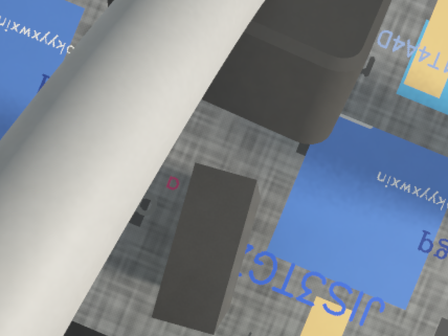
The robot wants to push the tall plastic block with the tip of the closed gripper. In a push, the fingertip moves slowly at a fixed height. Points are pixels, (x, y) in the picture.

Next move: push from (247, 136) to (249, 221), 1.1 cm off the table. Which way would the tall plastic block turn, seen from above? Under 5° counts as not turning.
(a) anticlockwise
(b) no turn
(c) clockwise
c
